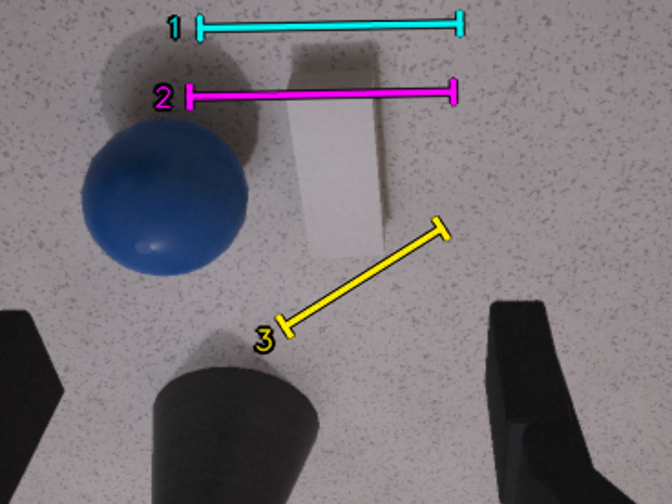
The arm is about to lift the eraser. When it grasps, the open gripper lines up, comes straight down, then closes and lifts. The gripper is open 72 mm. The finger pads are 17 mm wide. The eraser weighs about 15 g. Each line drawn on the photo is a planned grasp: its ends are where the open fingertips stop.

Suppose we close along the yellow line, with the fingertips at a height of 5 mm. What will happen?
A finger catches its edge, and pushes it aside.
